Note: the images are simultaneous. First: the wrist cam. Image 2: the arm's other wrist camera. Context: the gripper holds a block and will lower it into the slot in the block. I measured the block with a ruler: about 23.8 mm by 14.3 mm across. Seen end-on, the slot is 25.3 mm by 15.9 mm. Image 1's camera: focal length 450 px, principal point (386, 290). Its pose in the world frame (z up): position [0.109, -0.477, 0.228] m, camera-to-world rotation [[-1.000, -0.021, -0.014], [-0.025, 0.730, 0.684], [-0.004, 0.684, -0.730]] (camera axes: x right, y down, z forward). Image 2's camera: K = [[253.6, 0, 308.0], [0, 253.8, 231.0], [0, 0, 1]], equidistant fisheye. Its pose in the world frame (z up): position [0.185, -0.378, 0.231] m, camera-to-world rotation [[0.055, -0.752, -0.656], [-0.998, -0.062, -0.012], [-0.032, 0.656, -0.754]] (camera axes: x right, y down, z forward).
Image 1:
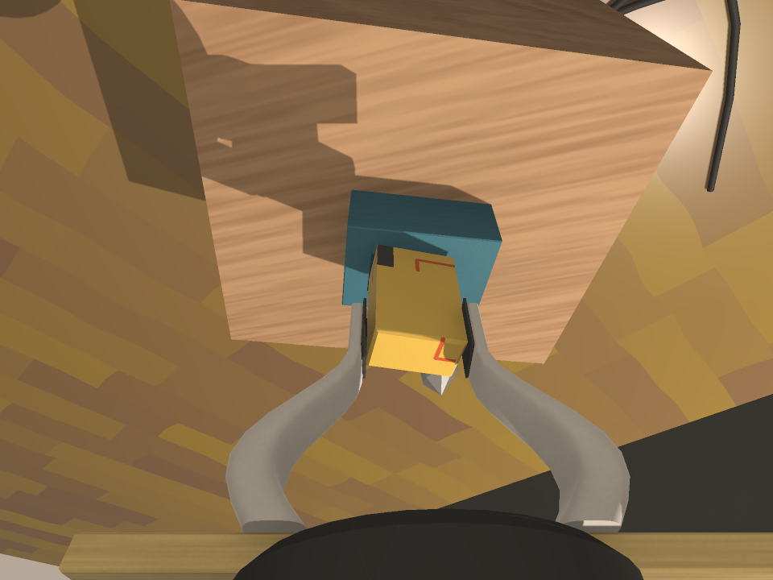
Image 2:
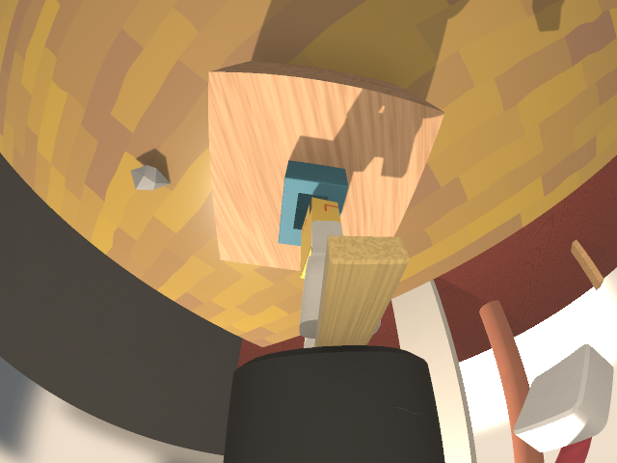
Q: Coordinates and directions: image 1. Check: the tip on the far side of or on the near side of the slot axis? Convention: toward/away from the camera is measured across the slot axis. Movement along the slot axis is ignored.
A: near side
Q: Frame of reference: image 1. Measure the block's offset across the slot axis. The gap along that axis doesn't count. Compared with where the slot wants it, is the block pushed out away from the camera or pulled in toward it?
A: Pulled in
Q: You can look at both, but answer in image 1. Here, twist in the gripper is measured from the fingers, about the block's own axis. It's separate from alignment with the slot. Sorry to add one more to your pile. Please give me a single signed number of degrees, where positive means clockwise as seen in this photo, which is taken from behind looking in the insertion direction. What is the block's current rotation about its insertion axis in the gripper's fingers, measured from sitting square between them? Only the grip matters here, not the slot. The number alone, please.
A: 12
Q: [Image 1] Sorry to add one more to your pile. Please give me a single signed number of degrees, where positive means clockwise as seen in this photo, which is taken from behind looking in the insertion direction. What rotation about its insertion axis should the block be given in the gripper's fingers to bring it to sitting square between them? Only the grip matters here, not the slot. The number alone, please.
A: -12
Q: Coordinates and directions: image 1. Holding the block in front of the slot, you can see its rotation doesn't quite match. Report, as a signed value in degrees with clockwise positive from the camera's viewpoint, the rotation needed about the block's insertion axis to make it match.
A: -5 degrees
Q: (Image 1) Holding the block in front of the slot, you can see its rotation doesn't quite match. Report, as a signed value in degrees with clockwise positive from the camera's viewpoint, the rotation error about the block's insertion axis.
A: +5 degrees
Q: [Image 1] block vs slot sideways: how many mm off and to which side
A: 0.9 mm, right
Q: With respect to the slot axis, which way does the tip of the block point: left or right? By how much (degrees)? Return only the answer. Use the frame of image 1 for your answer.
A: 0°
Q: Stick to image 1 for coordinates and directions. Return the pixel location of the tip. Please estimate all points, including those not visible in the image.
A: (410, 267)
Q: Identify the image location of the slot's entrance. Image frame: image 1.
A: (407, 276)
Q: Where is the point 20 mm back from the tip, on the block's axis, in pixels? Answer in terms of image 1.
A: (412, 311)
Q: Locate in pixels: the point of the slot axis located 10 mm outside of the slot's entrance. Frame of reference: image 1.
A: (408, 297)
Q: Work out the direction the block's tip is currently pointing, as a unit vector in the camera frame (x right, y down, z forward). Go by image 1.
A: [0.00, -0.66, 0.75]
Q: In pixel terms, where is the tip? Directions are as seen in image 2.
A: (318, 216)
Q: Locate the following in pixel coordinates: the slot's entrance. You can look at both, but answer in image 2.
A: (309, 213)
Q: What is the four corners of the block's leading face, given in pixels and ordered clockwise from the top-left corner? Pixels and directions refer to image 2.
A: (312, 197), (335, 202), (324, 232), (303, 228)
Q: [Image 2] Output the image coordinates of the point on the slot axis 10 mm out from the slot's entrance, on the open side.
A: (309, 224)
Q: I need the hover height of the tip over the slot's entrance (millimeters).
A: 1.4
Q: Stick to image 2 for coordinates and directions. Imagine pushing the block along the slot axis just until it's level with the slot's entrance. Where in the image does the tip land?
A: (318, 214)
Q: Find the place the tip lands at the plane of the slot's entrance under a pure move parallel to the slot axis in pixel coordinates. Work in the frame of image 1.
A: (409, 264)
